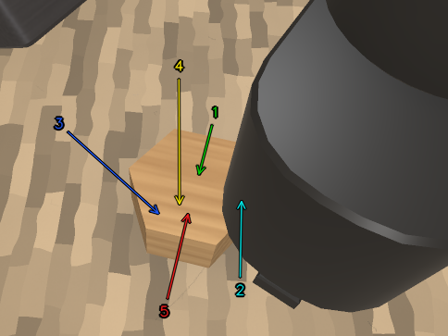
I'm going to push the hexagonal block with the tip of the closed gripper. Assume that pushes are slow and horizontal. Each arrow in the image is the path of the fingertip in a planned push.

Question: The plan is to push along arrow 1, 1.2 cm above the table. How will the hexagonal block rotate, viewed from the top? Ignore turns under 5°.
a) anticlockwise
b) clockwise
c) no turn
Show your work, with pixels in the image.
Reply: The push goes from [212, 125] to [199, 173].
In the image, it goes mostly down.
The center of mass is at [191, 197].
The push's line passes through the center of mass.
Pushing down, through the center of mass, slides it with almost no turn.
Answer: c
